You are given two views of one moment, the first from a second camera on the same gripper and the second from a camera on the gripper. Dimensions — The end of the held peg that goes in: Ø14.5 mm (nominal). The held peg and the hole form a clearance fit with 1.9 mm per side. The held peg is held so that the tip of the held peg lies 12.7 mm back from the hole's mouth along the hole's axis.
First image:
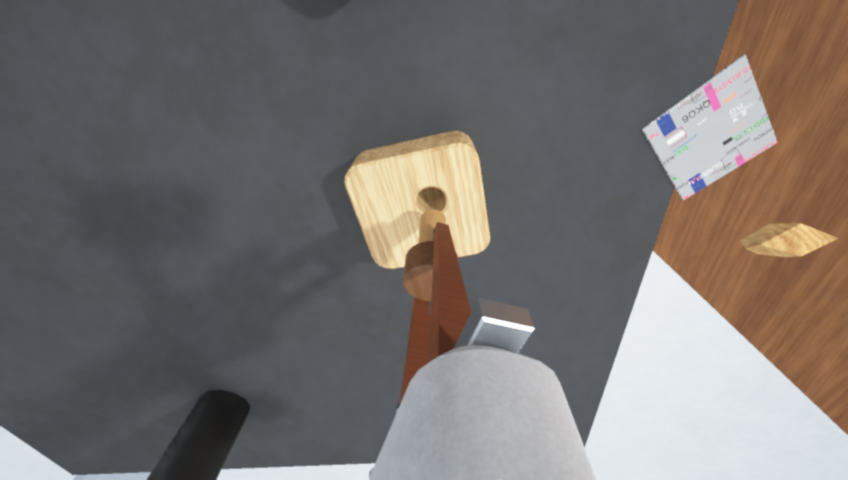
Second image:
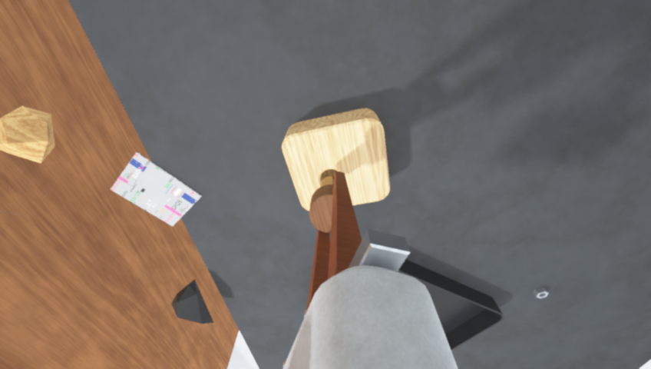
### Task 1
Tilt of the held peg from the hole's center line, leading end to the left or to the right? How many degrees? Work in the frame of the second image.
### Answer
Left, 1°
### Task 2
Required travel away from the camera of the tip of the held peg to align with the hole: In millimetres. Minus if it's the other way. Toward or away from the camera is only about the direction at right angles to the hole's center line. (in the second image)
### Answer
+3.5
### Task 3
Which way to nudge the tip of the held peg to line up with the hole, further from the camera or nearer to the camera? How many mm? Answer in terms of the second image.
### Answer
Further, 3.5 mm
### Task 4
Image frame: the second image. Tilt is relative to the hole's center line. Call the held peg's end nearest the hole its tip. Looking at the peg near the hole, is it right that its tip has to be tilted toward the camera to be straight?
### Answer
Yes
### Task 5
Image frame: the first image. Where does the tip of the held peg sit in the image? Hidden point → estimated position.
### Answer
[433, 217]
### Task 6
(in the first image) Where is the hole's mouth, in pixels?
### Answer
[431, 202]
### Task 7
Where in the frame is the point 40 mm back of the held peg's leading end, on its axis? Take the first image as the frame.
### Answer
[431, 271]
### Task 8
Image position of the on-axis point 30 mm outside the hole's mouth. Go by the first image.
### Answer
[431, 227]
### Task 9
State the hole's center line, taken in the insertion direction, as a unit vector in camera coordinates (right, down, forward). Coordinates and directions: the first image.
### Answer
[0.00, -0.52, 0.85]
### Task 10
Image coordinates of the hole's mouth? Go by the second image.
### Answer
[331, 179]
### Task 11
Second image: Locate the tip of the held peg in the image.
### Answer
[329, 184]
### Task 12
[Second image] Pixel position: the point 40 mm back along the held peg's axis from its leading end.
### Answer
[330, 208]
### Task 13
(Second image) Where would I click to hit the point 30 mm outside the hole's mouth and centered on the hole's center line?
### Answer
[331, 201]
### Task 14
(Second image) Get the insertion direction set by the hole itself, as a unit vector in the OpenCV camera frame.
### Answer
[0.00, -0.52, 0.85]
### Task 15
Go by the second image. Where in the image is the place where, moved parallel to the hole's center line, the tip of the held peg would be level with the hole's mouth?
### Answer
[329, 176]
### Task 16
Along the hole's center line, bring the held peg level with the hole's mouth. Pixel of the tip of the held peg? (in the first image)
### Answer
[432, 207]
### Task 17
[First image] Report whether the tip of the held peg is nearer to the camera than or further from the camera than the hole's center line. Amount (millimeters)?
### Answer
Further, 3.5 mm
